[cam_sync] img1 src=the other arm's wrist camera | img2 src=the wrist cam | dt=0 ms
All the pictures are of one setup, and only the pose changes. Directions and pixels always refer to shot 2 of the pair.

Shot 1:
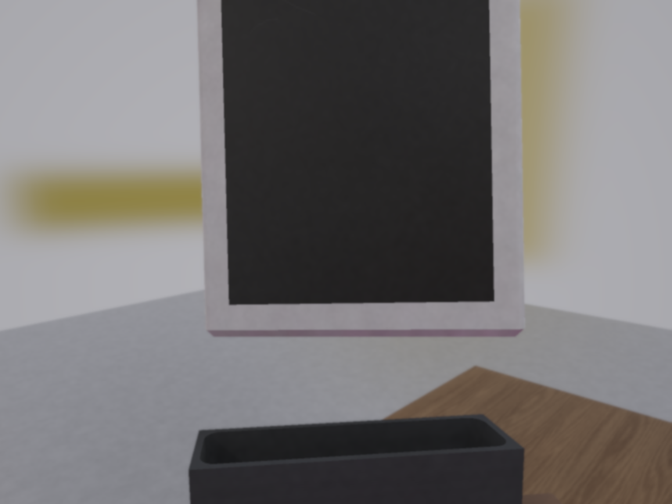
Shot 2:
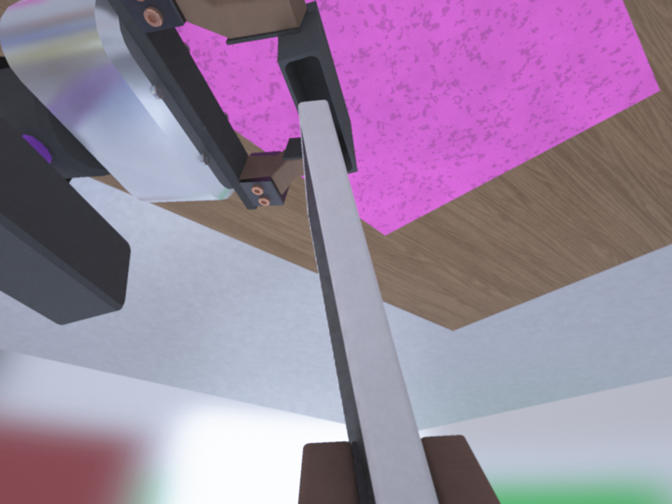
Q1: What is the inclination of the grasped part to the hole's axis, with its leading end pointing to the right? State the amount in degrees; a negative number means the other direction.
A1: -6
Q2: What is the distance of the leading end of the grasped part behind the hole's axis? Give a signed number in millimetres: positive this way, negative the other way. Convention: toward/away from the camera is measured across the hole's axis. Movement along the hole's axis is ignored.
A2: +0.9
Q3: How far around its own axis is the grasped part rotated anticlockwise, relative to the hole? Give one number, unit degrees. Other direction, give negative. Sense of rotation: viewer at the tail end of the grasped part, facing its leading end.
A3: -15
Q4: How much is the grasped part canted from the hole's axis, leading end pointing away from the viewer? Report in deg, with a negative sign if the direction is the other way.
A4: +1
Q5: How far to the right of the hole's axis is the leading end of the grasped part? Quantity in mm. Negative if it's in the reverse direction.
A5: -3.1
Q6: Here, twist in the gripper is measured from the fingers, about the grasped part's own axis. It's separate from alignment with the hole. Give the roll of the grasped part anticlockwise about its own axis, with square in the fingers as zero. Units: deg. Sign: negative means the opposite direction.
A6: +3
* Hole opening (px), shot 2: (322, 123)

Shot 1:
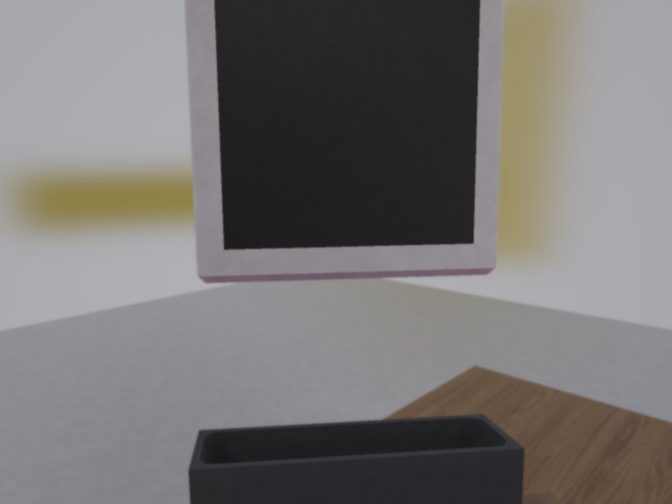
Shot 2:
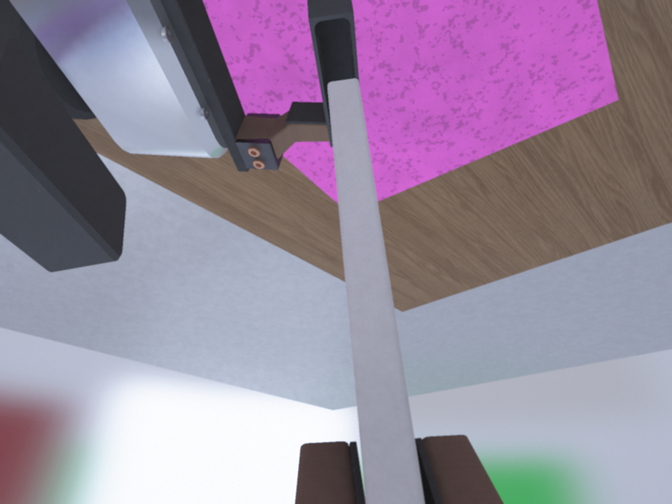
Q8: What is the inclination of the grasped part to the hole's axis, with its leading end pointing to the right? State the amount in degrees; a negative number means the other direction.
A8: 0
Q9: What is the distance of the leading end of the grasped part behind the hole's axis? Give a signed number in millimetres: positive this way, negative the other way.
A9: -0.6
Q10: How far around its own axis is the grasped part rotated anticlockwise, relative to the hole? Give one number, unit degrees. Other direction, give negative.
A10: 0
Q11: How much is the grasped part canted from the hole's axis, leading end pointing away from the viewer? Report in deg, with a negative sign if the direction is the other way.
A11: 0
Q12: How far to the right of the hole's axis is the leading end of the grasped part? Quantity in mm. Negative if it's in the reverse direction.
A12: +1.1
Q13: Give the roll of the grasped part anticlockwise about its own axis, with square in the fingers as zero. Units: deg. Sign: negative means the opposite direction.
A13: +10
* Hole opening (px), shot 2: (340, 89)

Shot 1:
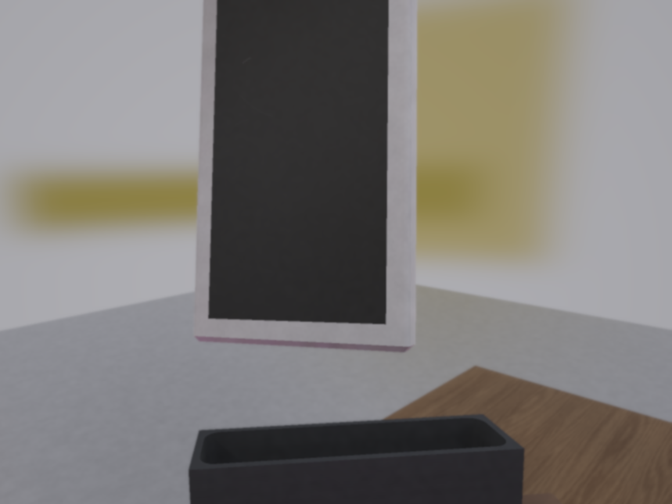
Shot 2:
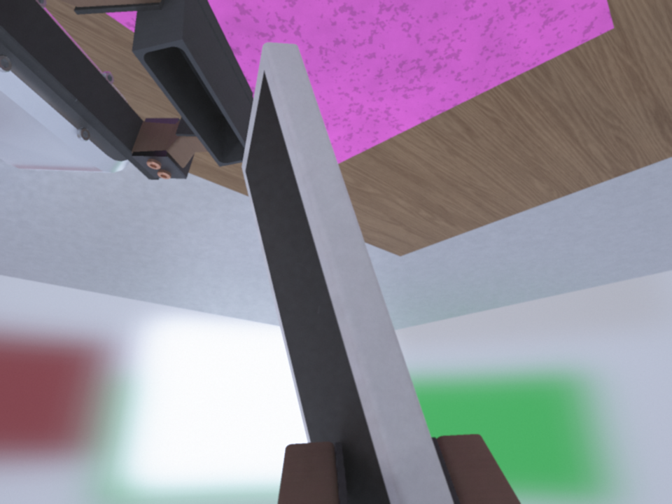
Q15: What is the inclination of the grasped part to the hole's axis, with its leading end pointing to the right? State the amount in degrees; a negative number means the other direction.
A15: -10
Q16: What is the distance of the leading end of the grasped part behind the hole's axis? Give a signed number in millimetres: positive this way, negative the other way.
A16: -14.4
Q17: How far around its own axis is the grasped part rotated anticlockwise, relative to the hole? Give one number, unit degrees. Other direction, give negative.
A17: -28
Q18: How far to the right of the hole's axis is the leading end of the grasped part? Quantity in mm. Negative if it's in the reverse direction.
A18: +16.9
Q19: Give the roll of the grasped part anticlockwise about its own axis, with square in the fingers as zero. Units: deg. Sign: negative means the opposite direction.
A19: -14
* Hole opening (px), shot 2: (204, 115)
